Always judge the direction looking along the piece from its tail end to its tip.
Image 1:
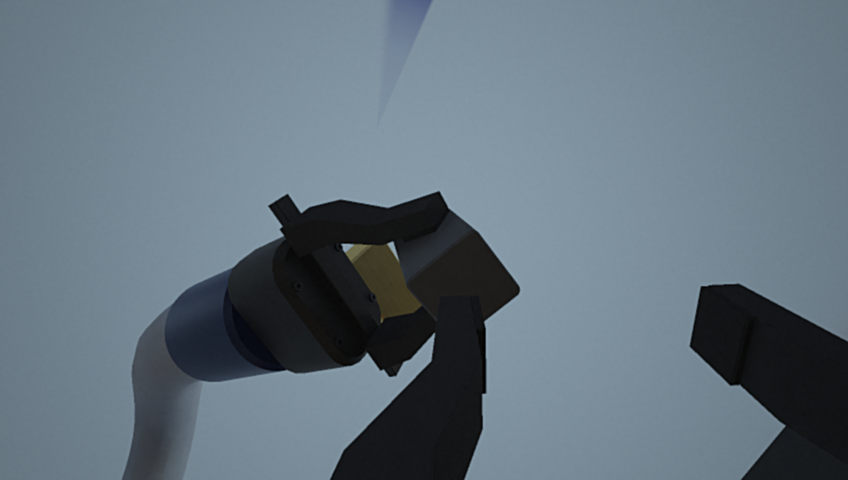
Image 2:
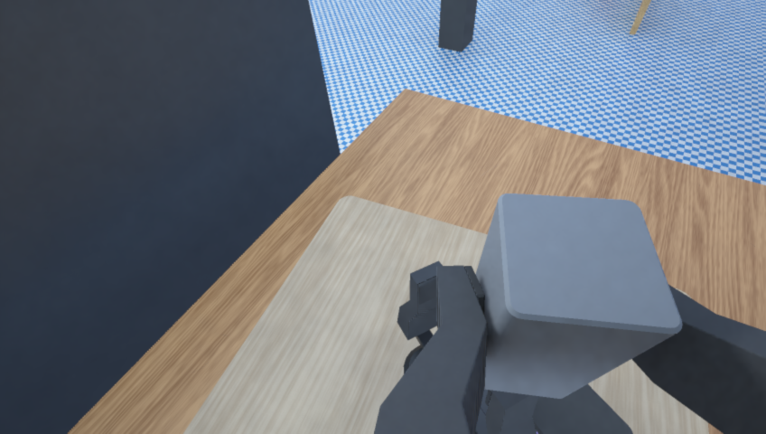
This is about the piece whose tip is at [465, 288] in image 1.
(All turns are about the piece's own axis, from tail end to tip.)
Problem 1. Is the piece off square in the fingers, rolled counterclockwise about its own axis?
No
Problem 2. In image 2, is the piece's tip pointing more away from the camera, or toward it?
Away
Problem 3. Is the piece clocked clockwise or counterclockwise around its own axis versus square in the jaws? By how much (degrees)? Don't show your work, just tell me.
8° clockwise
